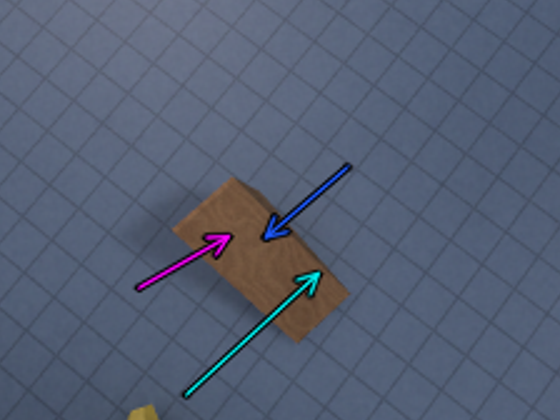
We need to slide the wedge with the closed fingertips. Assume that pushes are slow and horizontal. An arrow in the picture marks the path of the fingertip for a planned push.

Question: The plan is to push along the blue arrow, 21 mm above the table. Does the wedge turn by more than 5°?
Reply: No
